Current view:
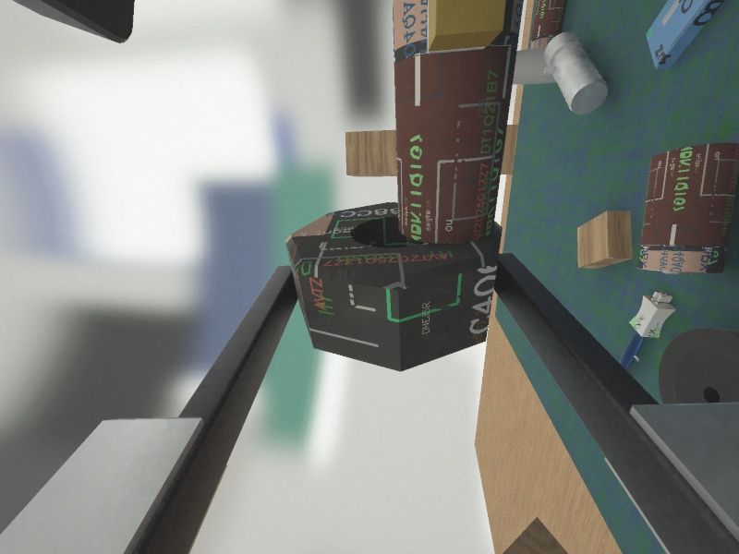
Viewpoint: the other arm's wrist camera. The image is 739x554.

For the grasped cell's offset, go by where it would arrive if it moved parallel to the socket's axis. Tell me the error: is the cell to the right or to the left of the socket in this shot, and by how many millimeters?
To the right, 13.8 millimeters

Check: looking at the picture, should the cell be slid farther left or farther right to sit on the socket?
Farther left
